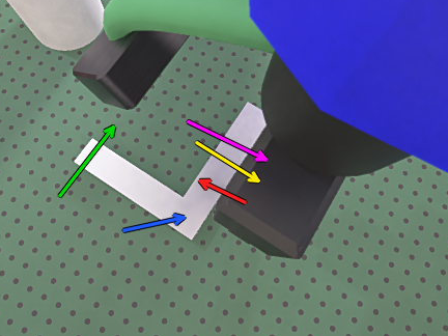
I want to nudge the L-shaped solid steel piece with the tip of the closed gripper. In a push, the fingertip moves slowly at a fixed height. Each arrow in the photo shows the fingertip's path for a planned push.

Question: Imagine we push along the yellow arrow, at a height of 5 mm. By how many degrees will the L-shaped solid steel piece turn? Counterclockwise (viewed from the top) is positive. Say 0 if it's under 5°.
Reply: -23
